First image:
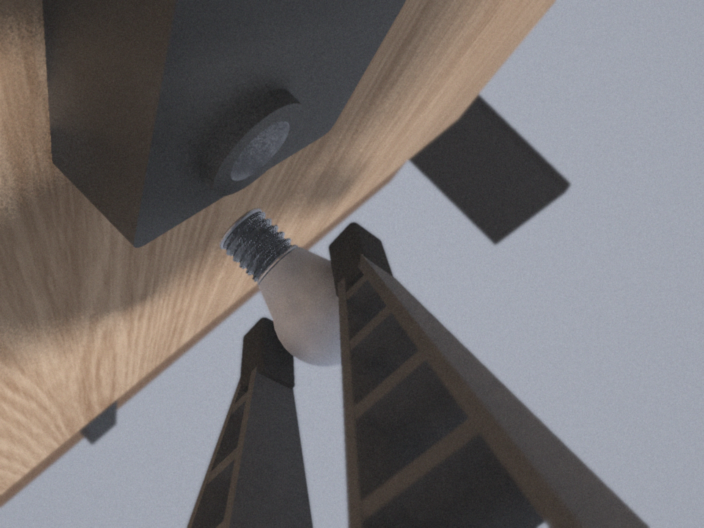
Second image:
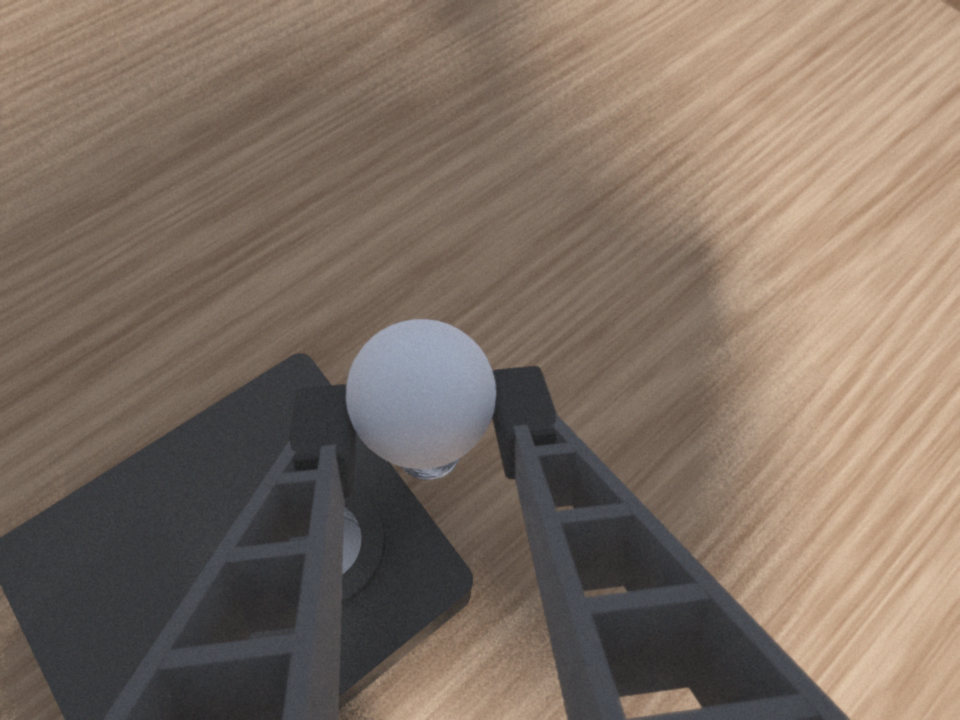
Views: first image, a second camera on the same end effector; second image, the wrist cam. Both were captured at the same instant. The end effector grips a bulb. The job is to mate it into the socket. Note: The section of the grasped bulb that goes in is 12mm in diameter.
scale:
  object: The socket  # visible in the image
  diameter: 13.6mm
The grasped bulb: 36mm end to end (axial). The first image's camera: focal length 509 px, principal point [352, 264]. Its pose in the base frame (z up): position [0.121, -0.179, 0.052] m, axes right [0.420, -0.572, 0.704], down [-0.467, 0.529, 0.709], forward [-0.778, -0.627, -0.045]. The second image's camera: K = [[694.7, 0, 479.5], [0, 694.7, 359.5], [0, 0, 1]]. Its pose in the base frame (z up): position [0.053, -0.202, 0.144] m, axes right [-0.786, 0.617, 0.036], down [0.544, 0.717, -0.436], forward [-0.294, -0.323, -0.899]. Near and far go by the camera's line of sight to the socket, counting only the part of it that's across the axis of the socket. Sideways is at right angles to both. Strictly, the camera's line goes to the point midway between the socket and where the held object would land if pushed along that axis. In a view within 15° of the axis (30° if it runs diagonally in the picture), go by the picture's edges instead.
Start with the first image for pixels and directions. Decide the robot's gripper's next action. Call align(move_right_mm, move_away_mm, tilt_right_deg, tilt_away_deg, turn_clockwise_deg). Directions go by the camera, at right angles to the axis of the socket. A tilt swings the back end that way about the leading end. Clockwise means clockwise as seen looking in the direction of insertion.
align(12.8, -20.2, 0, 0, 0)
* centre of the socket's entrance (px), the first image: [260, 151]
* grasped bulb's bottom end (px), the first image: [239, 226]
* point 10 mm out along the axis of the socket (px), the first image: [301, 192]
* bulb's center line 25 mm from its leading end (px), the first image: [323, 311]
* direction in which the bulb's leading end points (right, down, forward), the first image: [-0.71, -0.70, 0.05]
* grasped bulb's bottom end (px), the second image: [428, 449]
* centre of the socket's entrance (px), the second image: [321, 541]
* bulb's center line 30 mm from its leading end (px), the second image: [420, 381]
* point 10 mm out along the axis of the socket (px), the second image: [310, 528]
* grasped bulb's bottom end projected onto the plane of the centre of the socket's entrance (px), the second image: [428, 452]
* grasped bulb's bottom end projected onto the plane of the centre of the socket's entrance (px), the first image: [234, 221]
